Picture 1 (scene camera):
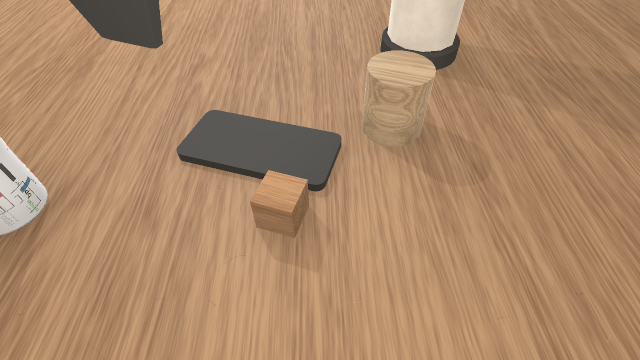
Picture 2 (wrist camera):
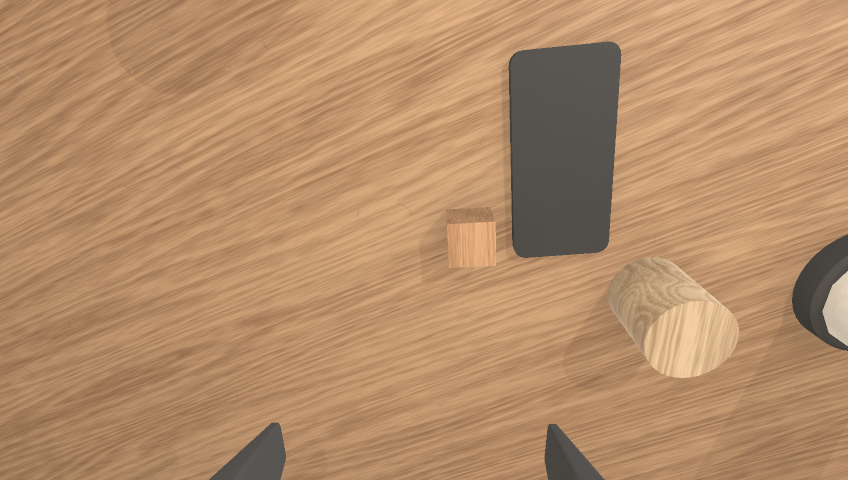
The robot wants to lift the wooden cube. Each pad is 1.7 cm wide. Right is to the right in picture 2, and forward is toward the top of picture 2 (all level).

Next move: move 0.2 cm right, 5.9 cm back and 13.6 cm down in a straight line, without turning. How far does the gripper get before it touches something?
All the way
